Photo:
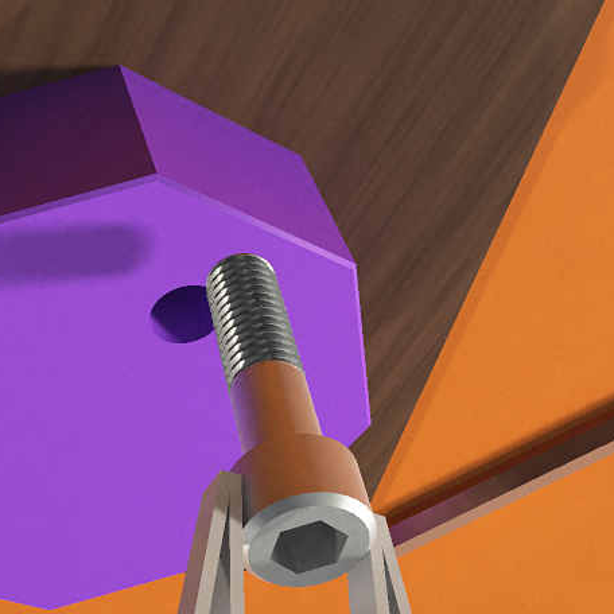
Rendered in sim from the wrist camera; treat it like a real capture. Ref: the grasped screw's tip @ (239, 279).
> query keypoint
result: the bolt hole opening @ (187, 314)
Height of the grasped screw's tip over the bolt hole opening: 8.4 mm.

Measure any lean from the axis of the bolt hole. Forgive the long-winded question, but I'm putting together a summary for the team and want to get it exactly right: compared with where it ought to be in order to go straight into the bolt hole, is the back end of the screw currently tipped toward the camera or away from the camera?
Toward

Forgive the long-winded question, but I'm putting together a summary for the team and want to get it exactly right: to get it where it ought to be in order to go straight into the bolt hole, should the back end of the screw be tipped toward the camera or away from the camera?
Away

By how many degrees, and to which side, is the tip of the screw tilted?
5° to the right

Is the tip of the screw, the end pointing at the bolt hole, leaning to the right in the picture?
Yes

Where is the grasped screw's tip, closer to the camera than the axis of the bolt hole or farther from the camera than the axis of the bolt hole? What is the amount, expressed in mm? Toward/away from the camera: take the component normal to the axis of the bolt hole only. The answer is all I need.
11 mm closer

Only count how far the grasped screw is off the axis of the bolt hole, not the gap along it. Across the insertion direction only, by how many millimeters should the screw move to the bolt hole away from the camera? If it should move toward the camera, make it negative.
+11 mm
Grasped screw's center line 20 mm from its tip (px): (265, 377)
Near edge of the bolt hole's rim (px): (176, 288)
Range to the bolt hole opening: 18.5 cm
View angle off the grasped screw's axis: 39°
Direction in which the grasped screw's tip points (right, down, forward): [-0.11, -0.62, 0.78]
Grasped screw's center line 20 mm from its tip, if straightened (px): (279, 379)
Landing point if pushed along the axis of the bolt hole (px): (225, 242)
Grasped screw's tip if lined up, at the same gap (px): (199, 353)
